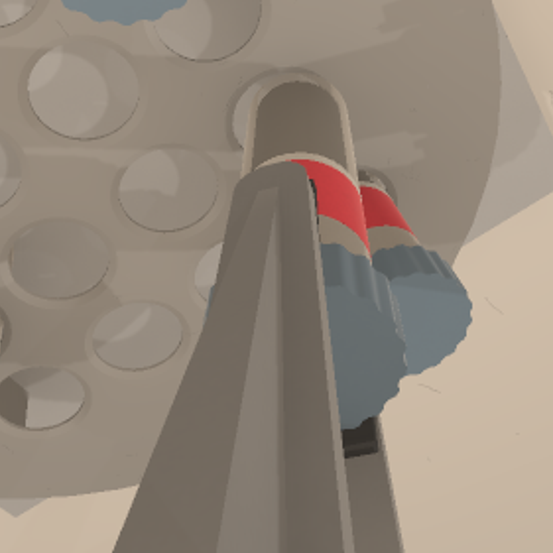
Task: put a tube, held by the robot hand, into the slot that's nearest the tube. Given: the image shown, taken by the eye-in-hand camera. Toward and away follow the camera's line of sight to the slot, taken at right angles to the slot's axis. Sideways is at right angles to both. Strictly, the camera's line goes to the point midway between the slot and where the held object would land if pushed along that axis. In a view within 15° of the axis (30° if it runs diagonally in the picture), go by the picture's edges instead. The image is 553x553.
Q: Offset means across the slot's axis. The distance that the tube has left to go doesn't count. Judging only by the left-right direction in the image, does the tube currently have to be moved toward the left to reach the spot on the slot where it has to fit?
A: Yes

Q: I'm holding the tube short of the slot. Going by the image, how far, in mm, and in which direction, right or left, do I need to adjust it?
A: 3.5 mm, left

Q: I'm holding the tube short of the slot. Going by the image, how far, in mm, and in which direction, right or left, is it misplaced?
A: 3.5 mm, right

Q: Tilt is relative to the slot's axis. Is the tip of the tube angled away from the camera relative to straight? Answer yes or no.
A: yes

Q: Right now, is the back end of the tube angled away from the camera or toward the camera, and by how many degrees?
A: Toward the camera, 7 degrees

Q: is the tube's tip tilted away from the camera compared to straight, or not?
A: yes

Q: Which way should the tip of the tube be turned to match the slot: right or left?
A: Left

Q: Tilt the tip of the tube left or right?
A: Left

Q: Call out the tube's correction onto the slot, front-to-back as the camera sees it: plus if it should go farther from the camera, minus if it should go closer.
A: +1.0 mm
